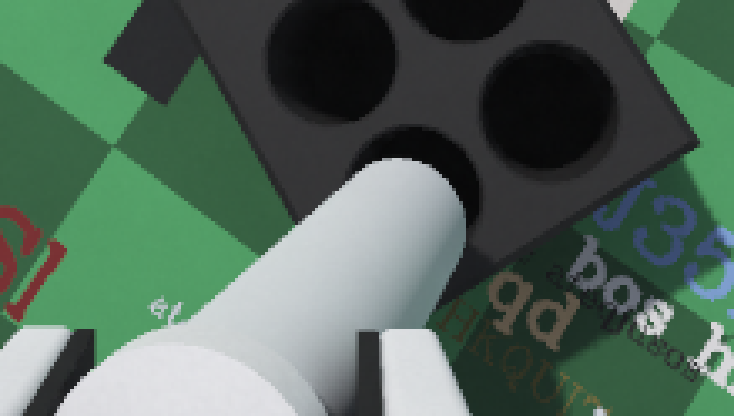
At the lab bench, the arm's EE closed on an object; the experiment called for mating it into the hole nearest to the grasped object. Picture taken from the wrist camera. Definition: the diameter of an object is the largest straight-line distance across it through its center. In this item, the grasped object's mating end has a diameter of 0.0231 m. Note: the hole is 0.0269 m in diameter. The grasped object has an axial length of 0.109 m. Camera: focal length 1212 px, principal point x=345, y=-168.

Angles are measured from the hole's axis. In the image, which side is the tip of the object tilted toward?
Right

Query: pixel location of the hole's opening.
x=412, y=197

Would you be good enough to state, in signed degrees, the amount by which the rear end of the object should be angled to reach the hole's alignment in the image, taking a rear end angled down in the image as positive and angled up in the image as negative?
-7°

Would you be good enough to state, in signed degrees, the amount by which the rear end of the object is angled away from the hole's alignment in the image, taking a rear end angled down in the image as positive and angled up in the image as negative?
+7°

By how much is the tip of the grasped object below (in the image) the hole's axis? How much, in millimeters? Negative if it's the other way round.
+2.5

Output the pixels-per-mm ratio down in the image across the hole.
5.3

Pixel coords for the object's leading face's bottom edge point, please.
x=403, y=284

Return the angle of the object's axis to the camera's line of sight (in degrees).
17°

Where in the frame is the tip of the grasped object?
x=401, y=224

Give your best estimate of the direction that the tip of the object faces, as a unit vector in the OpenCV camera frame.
[0.23, 0.09, 0.97]

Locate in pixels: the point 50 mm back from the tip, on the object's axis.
x=335, y=308

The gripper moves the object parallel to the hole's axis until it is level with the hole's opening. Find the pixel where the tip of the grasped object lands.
x=414, y=210
